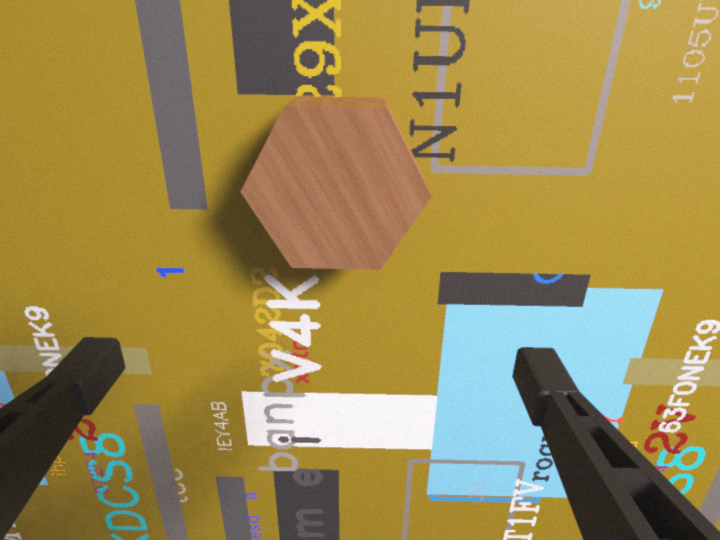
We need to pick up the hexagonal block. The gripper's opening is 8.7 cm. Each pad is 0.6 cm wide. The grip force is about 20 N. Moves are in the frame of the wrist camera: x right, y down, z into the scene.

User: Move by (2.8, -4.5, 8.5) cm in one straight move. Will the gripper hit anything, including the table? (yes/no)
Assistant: yes
